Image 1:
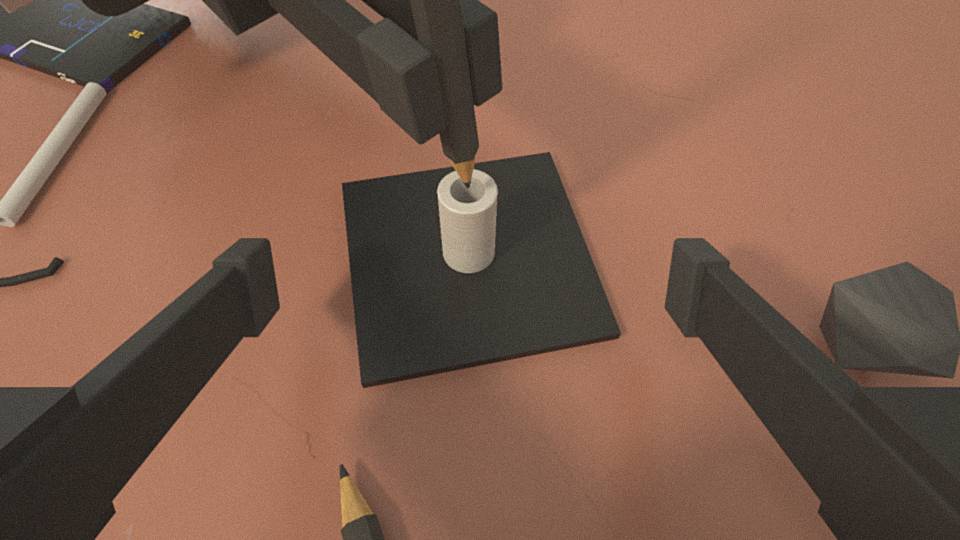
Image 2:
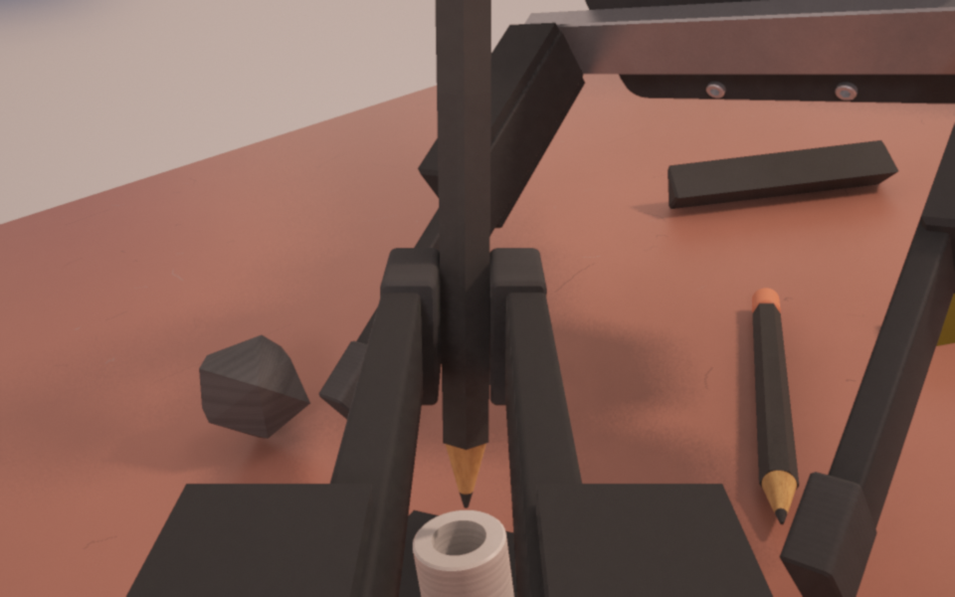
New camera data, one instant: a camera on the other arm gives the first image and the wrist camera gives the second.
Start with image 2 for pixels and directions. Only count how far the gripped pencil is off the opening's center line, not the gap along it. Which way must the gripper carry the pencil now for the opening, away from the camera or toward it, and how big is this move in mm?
Toward the camera, 2.2 mm.
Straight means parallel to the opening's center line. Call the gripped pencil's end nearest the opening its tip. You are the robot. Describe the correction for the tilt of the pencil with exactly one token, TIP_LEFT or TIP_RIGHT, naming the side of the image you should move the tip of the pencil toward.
TIP_RIGHT
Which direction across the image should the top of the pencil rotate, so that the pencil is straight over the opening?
Left
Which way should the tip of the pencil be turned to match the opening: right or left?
Right
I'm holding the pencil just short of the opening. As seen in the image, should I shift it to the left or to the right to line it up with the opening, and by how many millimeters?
To the left, 2.0 mm
